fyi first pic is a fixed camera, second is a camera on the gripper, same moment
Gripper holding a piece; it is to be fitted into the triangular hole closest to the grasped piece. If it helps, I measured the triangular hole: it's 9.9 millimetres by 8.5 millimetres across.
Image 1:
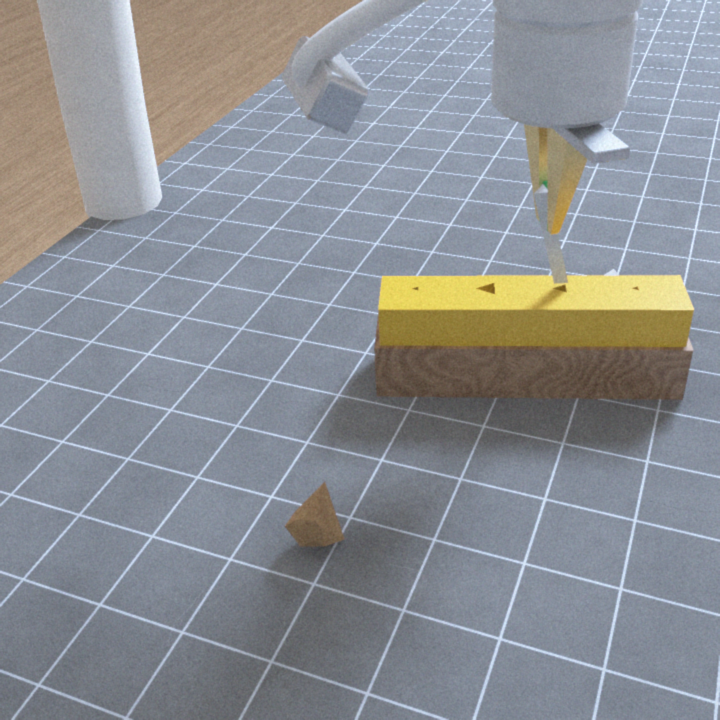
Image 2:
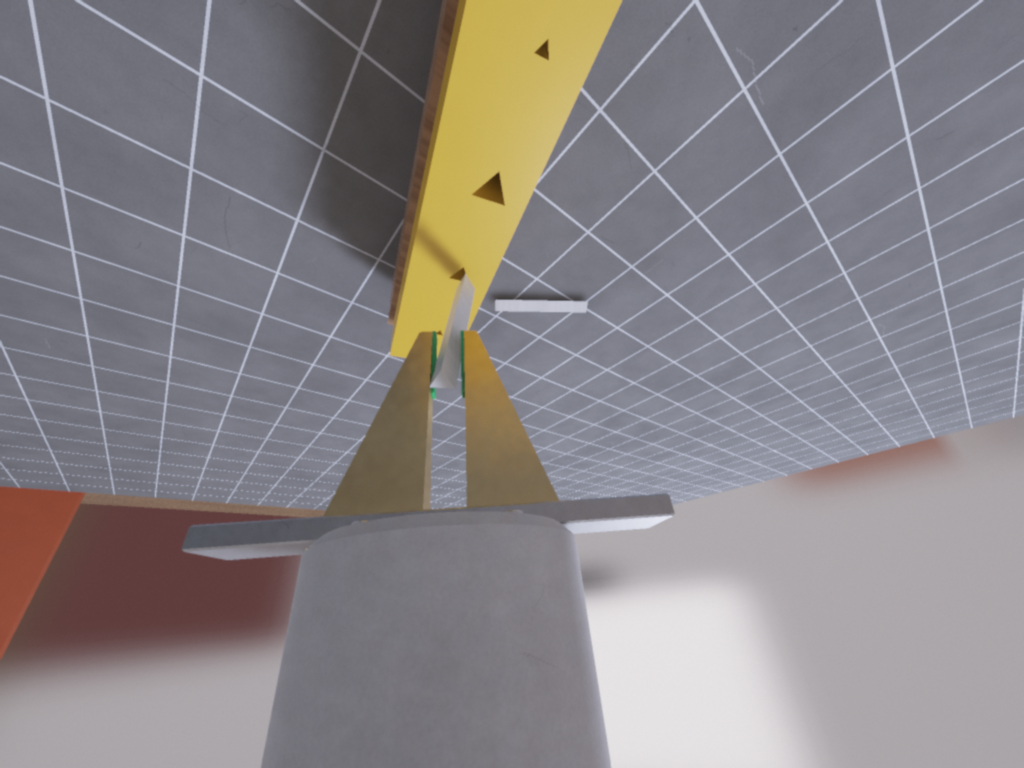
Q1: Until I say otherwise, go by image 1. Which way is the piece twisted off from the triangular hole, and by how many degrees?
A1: Counterclockwise, 18.5°

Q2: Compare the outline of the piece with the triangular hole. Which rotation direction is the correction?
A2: Clockwise

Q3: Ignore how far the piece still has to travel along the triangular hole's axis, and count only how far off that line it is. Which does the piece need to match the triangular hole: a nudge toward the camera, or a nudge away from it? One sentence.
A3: It needs a nudge toward the camera.

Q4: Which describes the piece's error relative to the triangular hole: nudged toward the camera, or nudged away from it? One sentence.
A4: It's nudged away from the camera.

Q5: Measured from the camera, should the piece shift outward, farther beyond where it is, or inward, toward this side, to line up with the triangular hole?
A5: Inward

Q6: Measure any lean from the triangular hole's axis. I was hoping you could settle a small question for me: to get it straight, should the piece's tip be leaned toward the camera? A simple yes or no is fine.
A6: Yes

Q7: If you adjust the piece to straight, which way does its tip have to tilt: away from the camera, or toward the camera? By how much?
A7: Toward the camera, 14.0 degrees

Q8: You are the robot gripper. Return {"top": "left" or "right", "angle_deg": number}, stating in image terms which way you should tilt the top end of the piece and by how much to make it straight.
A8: {"top": "right", "angle_deg": 12.5}

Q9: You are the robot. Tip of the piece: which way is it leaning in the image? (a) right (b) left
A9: a
